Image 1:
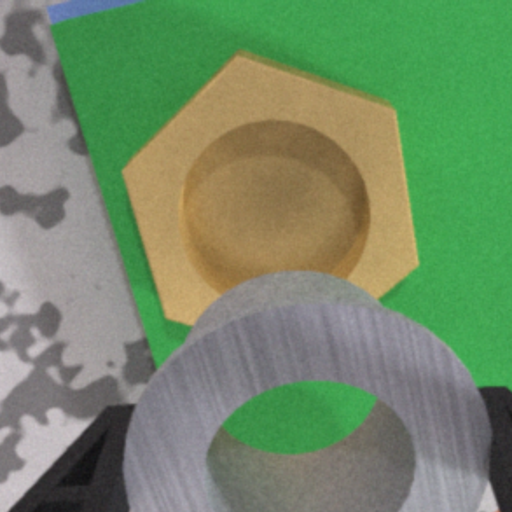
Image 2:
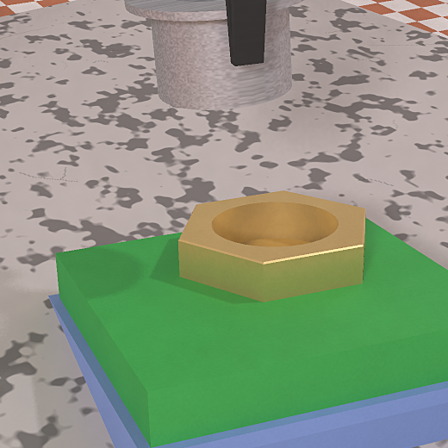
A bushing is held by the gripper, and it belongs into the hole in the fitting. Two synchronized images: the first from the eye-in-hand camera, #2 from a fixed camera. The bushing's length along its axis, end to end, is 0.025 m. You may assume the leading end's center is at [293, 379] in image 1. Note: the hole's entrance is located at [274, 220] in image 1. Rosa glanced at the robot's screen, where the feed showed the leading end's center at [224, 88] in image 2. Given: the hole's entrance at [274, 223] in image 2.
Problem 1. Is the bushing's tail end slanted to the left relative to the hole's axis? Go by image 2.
yes
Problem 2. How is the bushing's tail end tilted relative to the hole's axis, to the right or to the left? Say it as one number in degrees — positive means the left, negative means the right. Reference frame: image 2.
2
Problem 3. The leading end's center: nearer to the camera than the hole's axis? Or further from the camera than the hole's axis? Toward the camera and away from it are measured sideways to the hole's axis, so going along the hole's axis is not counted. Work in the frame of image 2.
nearer
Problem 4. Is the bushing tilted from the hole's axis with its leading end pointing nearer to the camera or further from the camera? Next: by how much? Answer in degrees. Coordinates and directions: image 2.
further, 4 degrees
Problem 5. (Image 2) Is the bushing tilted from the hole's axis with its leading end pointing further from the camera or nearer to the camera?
further
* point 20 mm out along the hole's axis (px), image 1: [274, 254]
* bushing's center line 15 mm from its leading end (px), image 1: [303, 432]
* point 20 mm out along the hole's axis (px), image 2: [274, 151]
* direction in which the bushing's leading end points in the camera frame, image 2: [0.09, 0.89, 0.44]
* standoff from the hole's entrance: 38.2 mm
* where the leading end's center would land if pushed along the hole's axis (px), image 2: [228, 230]
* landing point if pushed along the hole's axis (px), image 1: [289, 290]
